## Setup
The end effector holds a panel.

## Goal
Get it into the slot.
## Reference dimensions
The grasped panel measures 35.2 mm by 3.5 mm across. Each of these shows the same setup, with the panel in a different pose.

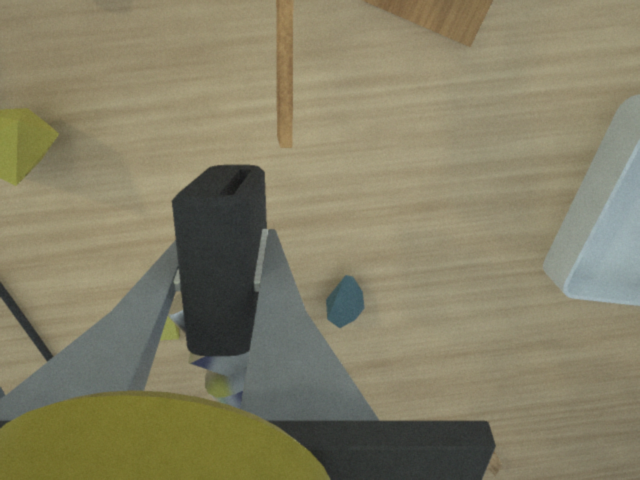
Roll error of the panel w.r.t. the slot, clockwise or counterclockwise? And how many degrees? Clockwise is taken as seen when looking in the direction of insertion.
6° counterclockwise
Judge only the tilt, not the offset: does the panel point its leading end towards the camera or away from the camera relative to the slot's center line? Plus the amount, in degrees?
2° towards
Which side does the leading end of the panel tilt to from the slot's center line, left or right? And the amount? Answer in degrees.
1° left
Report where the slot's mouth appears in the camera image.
(236, 180)
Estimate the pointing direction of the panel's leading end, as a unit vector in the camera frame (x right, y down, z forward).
[-0.02, 0.96, 0.29]

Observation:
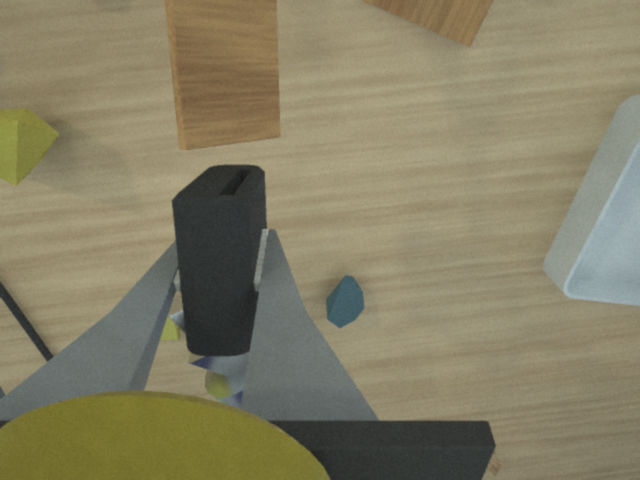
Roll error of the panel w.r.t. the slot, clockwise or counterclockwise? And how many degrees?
41° clockwise
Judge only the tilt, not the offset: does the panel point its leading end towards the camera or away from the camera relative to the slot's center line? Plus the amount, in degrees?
0°
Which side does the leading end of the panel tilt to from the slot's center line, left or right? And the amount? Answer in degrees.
0°
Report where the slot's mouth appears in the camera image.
(236, 180)
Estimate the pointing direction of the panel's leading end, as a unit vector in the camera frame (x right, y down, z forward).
[0.00, 0.94, 0.33]

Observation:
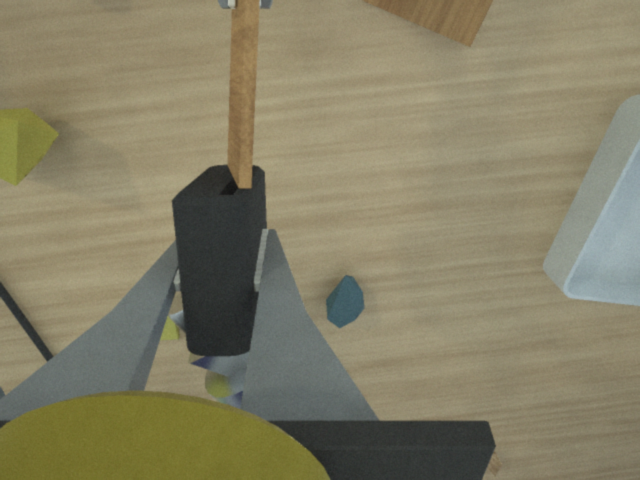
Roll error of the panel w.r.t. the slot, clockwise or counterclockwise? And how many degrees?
15° counterclockwise
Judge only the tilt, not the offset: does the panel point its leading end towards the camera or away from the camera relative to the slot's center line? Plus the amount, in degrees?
0°
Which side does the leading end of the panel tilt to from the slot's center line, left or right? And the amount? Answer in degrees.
5° left
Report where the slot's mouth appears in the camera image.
(236, 180)
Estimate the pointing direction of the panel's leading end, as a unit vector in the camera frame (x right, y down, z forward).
[-0.09, 0.95, 0.31]

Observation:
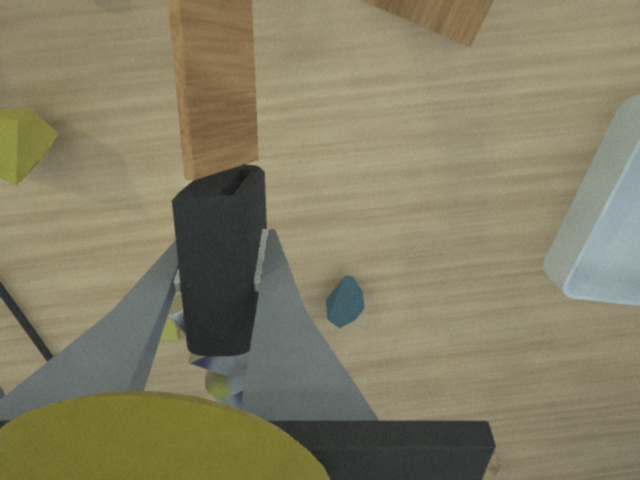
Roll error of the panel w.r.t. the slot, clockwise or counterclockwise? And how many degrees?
22° clockwise
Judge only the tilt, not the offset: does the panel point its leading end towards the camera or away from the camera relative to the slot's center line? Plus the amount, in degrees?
0°
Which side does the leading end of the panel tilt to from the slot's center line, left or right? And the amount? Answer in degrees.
0°
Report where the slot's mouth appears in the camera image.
(236, 180)
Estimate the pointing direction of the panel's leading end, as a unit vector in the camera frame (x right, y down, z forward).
[0.00, 0.94, 0.33]

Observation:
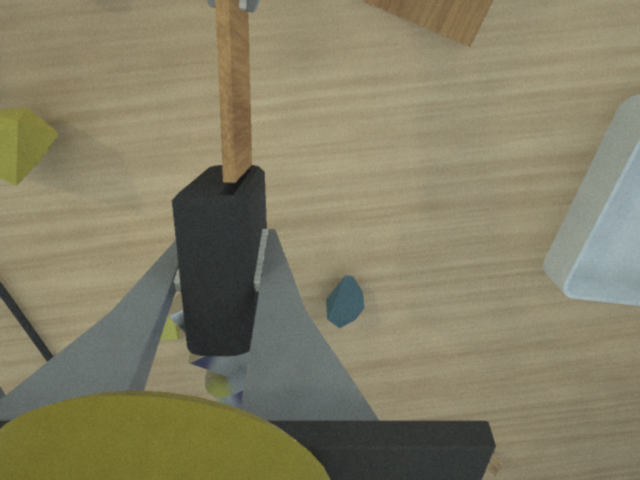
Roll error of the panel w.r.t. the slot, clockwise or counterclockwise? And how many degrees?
0°
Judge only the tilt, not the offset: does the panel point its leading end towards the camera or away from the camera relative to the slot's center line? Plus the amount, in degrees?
2° towards
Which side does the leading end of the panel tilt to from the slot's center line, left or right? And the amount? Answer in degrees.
1° left
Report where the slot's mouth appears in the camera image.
(236, 180)
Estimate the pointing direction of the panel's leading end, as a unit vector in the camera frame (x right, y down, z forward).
[-0.02, 0.95, 0.30]
